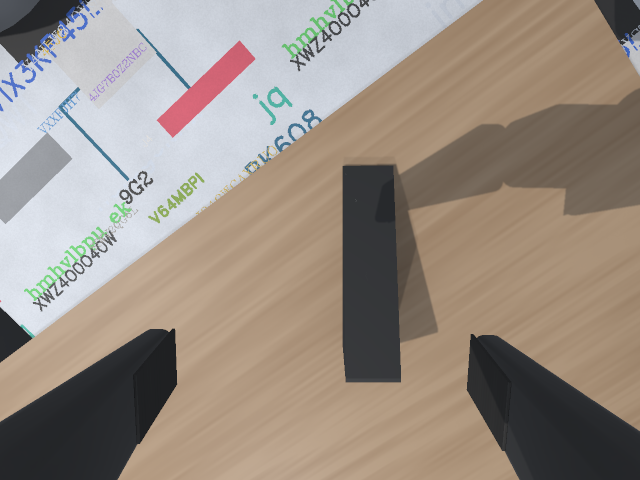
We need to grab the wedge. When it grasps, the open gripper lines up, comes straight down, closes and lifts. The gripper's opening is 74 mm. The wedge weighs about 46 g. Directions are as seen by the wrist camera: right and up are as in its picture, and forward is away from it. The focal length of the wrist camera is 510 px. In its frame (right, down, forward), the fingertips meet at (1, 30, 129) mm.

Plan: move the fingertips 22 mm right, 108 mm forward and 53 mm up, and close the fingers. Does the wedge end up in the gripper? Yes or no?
No

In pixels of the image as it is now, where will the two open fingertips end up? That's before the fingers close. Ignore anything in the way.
(289, 188) and (448, 191)

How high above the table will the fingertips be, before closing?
14 mm

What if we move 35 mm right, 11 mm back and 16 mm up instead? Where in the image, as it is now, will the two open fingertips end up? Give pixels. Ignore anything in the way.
(315, 296) and (635, 302)

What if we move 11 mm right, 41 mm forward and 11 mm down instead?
(243, 360) and (465, 365)

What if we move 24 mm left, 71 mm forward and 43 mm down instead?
(165, 423) and (353, 427)

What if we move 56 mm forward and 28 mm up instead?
(219, 244) and (423, 247)

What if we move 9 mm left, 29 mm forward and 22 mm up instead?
(174, 265) and (412, 269)
